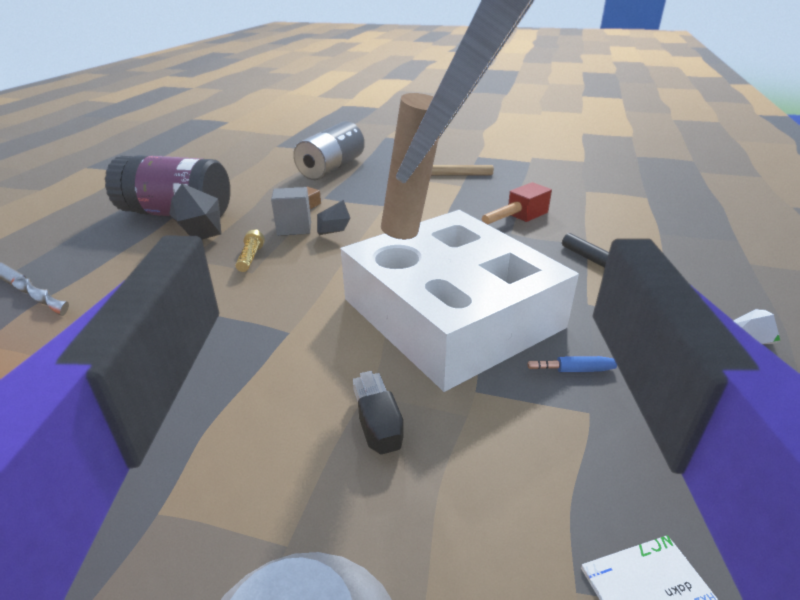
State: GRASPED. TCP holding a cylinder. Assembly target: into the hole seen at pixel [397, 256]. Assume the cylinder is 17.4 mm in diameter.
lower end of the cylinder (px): (399, 228)
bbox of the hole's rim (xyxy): [374, 245, 419, 267]
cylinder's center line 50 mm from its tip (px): (419, 120)
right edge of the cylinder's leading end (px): (418, 231)
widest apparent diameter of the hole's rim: 44 px
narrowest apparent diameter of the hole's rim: 22 px
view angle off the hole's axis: 60°
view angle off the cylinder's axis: 58°
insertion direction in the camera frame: [0.01, 0.82, 0.57]
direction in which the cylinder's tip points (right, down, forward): [-0.16, 0.75, 0.64]
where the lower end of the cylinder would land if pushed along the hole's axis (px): (400, 272)
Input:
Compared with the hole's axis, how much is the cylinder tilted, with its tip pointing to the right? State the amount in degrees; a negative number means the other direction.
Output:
-10
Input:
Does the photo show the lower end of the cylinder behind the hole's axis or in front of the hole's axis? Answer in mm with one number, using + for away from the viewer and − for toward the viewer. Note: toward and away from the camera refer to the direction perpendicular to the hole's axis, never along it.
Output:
-15.6
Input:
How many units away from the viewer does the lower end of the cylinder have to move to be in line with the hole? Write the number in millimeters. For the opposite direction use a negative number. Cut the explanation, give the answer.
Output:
15.6
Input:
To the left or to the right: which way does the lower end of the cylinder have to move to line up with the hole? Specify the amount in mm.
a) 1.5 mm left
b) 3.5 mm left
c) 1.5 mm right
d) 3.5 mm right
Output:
a
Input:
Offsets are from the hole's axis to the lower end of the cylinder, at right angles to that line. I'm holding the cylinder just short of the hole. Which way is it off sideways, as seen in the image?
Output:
Right.
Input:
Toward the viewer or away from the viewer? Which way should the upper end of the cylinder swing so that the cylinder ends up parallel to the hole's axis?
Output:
away
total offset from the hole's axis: 15.6 mm
